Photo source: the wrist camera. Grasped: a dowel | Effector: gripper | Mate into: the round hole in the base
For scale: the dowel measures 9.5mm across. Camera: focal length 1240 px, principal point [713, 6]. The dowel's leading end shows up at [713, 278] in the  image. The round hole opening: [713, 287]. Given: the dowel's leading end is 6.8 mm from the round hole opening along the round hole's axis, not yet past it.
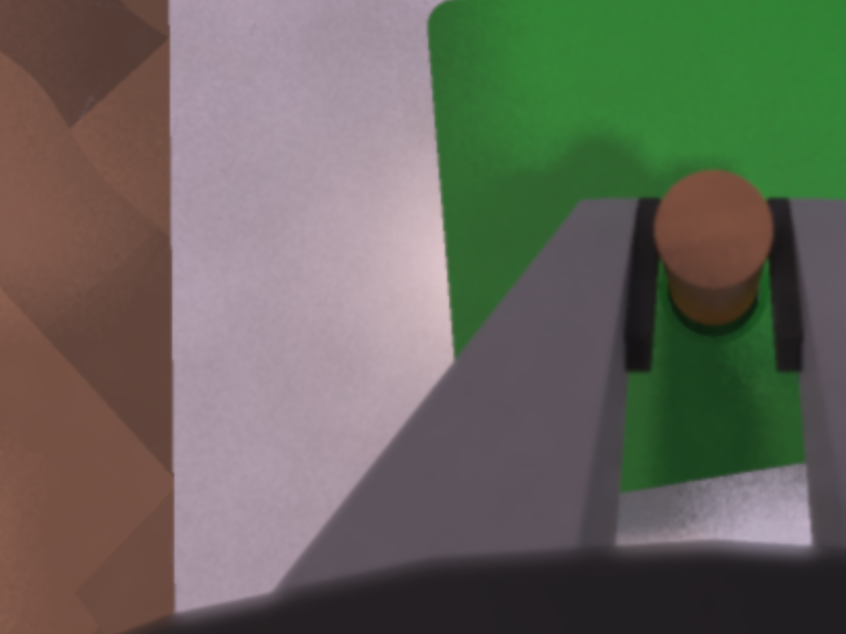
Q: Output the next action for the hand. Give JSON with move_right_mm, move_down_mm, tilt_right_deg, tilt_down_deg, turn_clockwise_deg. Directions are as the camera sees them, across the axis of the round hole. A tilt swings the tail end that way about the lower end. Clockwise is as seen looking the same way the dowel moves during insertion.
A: {"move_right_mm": 0.0, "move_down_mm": 0.1, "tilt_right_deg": 0, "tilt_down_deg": 0, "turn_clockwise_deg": 0}
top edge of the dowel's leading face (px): [713, 234]
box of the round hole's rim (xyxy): [667, 240, 760, 336]
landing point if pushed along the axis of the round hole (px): [713, 286]
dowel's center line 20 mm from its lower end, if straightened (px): [713, 252]
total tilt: 0°
